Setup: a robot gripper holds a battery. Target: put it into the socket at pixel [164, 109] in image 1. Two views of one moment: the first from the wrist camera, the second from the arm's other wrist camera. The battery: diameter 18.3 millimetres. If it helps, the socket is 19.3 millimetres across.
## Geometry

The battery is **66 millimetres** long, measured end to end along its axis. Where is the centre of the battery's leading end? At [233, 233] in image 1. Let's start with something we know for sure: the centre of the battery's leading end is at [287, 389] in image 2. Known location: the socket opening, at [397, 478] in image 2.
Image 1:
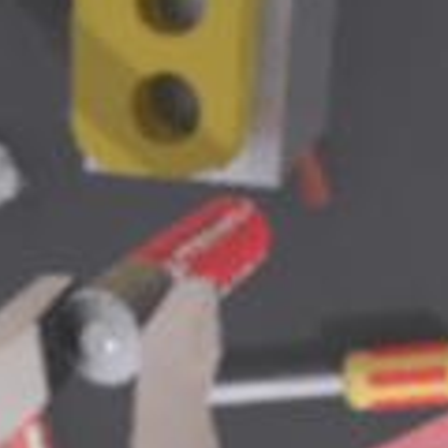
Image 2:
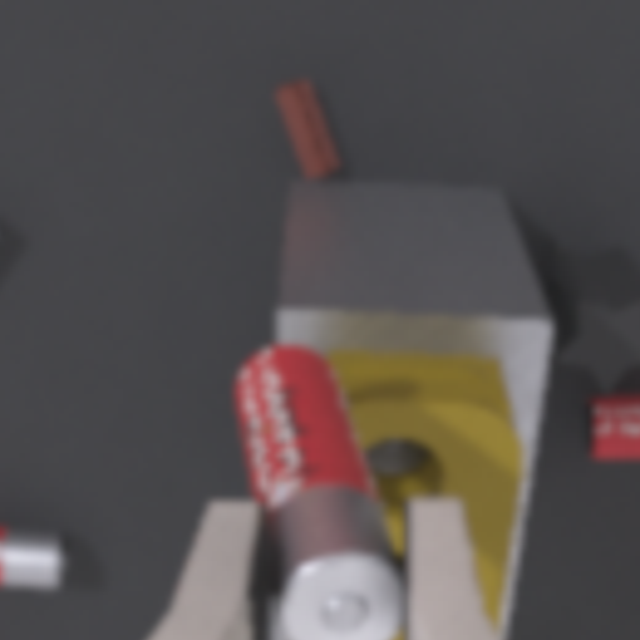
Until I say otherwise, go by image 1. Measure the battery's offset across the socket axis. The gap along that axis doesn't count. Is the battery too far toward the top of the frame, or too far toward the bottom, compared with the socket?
Too far toward the bottom
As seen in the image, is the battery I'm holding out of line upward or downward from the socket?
downward
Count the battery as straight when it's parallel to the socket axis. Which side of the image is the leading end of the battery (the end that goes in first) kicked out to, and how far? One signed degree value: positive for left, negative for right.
-9°
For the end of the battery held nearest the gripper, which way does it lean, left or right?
left
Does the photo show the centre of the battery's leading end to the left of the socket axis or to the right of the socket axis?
Right
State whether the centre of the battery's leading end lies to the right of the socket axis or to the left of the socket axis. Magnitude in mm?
19.6 mm right
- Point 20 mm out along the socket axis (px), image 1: [137, 124]
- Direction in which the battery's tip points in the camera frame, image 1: [0.21, -0.39, 0.90]
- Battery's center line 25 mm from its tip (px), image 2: [305, 460]
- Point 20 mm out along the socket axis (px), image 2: [402, 535]
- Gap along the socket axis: 13.0 mm
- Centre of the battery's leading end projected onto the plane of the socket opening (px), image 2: [289, 357]
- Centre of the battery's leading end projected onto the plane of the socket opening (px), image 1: [246, 218]
